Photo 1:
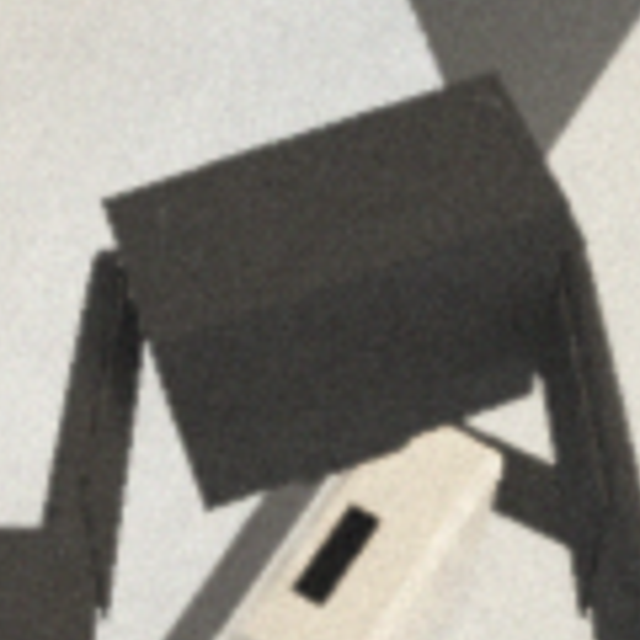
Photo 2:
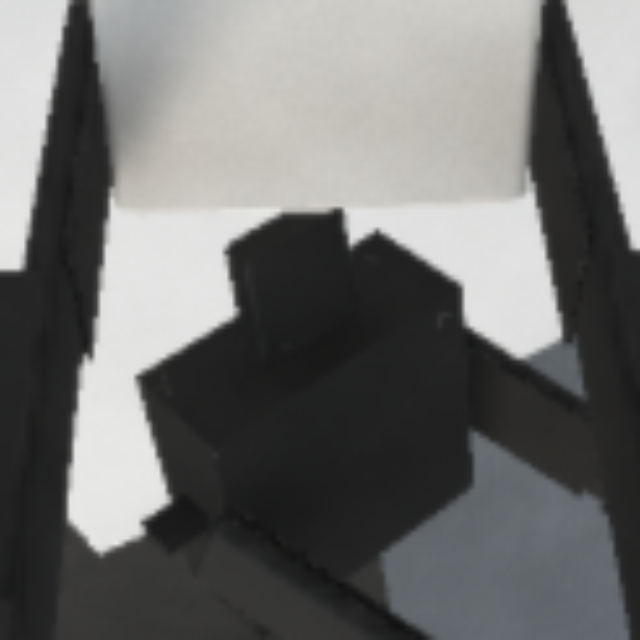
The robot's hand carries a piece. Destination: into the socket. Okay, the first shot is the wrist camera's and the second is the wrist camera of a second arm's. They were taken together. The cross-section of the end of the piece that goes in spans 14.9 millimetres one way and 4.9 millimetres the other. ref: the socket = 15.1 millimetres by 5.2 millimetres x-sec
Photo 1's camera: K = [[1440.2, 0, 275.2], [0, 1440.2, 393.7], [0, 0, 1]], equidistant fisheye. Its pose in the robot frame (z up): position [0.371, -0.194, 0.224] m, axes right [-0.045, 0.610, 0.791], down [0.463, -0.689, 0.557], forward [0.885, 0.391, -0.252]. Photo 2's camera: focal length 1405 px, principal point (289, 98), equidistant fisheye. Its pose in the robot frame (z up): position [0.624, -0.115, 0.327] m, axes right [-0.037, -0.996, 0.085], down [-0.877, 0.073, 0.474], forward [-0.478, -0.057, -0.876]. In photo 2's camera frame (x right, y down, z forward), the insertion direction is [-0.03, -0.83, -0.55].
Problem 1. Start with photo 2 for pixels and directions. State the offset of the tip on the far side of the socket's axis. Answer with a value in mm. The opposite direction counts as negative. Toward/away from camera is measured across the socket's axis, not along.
3.2
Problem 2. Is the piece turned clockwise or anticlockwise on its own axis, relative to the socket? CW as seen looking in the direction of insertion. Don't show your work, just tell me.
Clockwise
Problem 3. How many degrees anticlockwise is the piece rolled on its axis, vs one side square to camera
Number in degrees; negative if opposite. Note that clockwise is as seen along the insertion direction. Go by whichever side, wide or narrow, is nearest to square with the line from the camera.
-32
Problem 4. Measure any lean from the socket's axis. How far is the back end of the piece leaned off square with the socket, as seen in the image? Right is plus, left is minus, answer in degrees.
5°
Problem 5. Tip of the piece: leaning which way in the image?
Left
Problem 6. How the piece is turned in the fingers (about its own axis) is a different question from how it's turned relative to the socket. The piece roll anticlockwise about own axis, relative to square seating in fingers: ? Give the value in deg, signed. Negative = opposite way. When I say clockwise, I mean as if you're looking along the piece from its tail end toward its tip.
20
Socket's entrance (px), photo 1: (336, 554)
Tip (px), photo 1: (349, 451)
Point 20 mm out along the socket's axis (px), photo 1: (339, 484)
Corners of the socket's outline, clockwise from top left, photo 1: (350, 500), (384, 519), (322, 610), (288, 589)
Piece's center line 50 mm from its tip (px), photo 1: (335, 237)
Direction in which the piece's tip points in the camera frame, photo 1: [0.07, 0.44, 0.90]
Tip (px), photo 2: (284, 226)
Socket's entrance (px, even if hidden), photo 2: (353, 155)
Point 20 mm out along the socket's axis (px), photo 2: (354, 291)
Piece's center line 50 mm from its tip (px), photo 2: (329, 501)
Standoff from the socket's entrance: 12.3 mm
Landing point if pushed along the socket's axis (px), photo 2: (280, 140)
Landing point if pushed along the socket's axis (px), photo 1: (348, 495)
